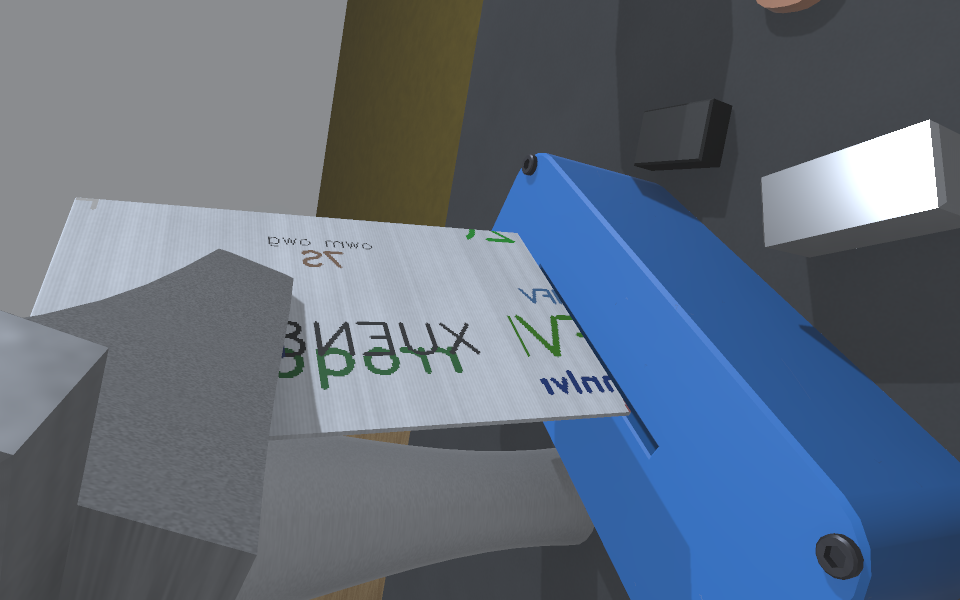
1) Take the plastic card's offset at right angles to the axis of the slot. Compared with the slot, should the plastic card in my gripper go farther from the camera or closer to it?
It should go farther from the camera.

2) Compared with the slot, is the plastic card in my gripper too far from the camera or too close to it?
It's too close to the camera.

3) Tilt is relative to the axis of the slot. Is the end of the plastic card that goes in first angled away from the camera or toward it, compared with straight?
toward

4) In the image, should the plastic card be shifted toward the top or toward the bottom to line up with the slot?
Toward the bottom

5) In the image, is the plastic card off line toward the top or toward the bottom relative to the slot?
Toward the top

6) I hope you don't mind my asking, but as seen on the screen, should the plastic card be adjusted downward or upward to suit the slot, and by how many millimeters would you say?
Downward, 7 mm

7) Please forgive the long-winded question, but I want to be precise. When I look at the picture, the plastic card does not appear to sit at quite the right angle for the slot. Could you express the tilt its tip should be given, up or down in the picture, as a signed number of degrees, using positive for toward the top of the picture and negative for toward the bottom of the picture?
-5°
